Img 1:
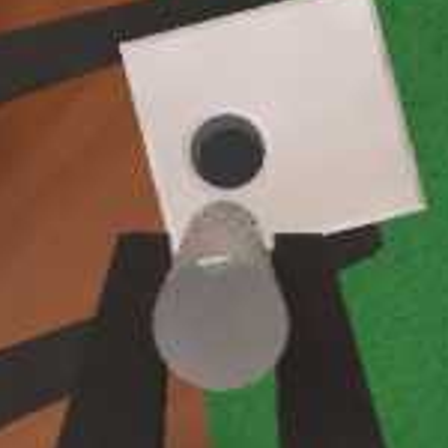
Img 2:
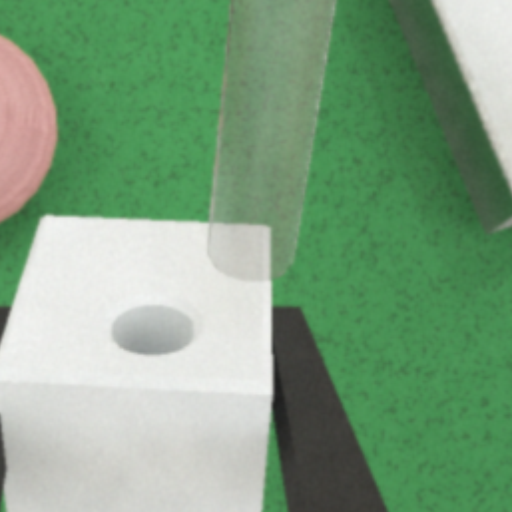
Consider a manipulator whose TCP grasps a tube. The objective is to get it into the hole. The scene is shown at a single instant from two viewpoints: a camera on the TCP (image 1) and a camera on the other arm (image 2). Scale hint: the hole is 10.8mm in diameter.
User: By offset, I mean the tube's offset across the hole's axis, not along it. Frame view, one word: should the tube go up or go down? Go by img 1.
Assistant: up

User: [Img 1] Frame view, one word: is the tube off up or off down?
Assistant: down

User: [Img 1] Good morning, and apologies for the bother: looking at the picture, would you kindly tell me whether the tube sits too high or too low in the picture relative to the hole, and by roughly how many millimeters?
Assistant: Too low, by 12 mm

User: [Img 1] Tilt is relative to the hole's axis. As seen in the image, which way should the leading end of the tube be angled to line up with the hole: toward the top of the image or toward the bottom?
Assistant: bottom

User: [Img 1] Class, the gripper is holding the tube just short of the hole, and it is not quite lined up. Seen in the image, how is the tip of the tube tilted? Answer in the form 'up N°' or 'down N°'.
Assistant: up 3°

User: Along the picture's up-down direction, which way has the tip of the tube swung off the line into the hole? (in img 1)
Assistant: Upward
